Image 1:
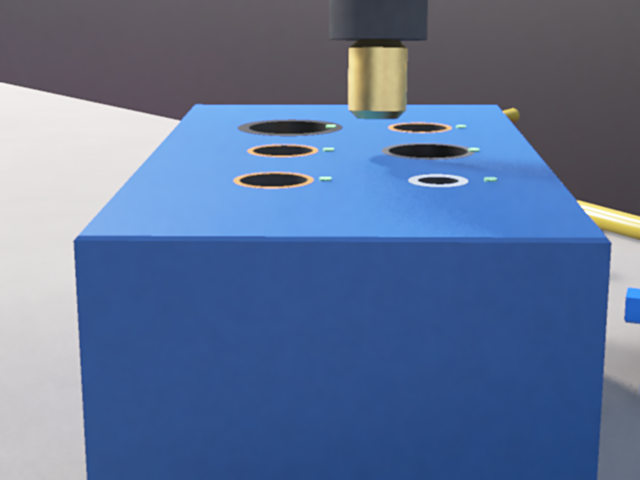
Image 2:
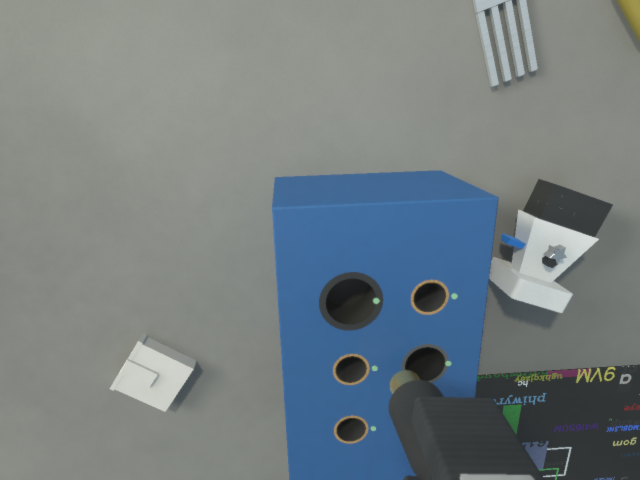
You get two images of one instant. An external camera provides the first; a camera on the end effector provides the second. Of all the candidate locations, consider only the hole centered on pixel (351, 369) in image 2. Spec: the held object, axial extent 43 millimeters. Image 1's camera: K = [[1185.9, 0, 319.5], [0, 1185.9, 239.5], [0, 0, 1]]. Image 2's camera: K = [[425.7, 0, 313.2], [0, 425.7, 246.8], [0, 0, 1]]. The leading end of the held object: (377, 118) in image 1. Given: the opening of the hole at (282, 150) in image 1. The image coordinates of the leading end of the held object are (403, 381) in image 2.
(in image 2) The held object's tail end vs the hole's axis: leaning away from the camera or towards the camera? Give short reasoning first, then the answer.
If it were straight, the held object would be seen about 40° from end-on
It's seen about 34° from end-on
Its tail end leans 40 - 34 = 6° towards the camera, so its tip points away from the camera
Answer: Towards
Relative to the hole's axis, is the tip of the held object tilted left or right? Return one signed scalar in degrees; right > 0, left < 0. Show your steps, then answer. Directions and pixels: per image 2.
Tip at (403, 381)
10 mm back along its center line: (412, 398)
If it were straight, that would be at (412, 401)
The difference has a component of 1.3 px right
At about 3.15 px/mm, that's 1.3 / 3.15 = 0.4 mm
Its tail end leans asin(0.4 / 10) = 2° that way, so its tip points left
Answer: -2
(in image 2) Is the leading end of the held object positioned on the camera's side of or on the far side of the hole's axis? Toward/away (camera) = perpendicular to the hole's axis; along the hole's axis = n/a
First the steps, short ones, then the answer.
Image 2: tip at (403, 381), hole at (351, 369)
Image 1: tip at (377, 118), hole at (282, 150)
Let g be the gap along the axis, d the offset away from image 2's camera, and s the offset to the right in image 2
s ≈ 15.8 mm
In image 2 it looks 8.0 mm out along the axis: 0.6 g + 0.8 d - 0.07 s = 8.0
In image 1 it looks 5.6 mm out along the axis: 0.98 g - 0.17 d + 0.04 s = 5.6
Solving: g = 6.2 mm, d = 6.7 mm
Answer: Far side
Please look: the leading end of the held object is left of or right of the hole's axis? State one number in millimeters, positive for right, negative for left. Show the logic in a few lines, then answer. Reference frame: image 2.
Tip at (403, 381), hole at (351, 369)
Gap along the axis ≈ 6.2 mm
Pushed straight in, it lands at (399, 370)
Its miss has a component of 44.9 px right
Scale that way ≈ 2.84 px/mm
Offset = 44.9 / 2.84 = 15.8 mm
Answer: 15.8
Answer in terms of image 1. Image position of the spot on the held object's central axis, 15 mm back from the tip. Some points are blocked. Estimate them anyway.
(378, 33)
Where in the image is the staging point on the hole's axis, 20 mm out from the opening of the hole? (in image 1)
(281, 40)
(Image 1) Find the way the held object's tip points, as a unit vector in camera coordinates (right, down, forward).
[-0.01, 0.99, 0.13]
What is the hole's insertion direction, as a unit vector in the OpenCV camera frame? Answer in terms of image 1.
[0.00, 0.97, 0.25]
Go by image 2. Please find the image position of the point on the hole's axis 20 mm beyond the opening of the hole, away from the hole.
(361, 408)
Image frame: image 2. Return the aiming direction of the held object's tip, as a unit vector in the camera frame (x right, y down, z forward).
[-0.07, -0.21, 0.97]
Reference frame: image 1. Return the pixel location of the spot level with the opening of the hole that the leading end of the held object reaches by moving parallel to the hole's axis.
(376, 152)
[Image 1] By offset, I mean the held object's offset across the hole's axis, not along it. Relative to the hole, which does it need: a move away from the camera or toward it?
away
